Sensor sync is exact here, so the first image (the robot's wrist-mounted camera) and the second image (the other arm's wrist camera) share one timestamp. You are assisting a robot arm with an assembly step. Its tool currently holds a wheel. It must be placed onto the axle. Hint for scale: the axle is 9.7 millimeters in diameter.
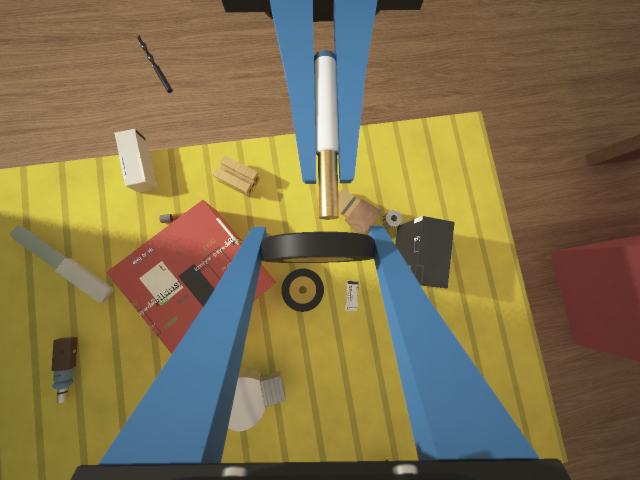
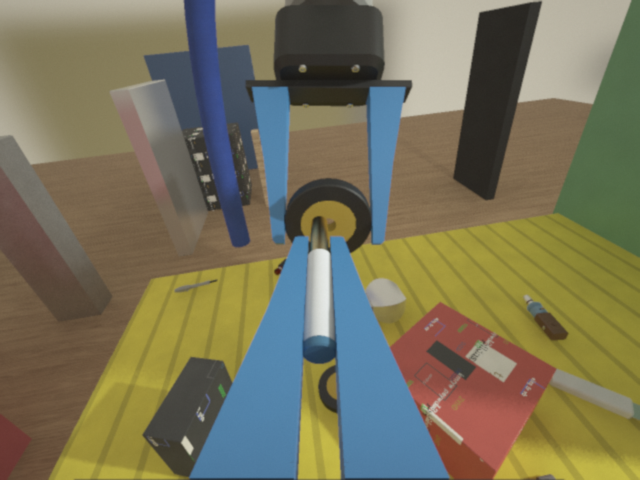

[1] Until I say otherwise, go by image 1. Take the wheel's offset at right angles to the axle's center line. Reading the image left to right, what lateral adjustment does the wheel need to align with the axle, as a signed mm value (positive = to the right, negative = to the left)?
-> +5.8 mm
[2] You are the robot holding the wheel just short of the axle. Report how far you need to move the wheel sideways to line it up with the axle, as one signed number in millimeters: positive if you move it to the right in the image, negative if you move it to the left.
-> +5.8 mm
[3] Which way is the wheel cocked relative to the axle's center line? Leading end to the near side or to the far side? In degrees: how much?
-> 0°
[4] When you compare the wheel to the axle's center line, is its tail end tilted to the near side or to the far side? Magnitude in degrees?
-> 0°
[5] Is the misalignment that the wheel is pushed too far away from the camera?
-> Yes
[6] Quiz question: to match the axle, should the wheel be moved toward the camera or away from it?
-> Toward it
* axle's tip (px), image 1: [329, 217]
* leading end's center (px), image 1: [317, 240]
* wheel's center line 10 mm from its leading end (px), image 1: [318, 259]
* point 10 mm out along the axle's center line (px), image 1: [329, 238]
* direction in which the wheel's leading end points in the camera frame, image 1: [-0.02, -0.99, 0.16]
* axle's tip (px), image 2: [319, 222]
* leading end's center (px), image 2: [328, 225]
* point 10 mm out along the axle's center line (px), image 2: [319, 214]
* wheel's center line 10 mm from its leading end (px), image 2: [327, 217]
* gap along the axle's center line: 9.7 mm
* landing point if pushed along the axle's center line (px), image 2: [328, 234]
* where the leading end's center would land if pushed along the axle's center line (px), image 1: [317, 221]
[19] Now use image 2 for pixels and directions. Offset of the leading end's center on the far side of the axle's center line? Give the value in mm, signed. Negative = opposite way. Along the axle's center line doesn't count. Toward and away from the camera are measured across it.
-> 8.1
